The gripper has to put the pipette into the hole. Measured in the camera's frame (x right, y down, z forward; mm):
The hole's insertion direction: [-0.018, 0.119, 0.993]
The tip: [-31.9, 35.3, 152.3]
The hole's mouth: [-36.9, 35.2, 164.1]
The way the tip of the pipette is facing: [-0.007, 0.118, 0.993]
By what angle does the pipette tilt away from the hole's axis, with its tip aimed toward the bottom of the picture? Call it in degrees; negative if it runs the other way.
0
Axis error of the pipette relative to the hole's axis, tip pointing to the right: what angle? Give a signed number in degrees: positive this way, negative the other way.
1
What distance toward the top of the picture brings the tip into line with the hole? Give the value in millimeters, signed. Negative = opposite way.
1
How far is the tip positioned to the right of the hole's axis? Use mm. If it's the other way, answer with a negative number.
5
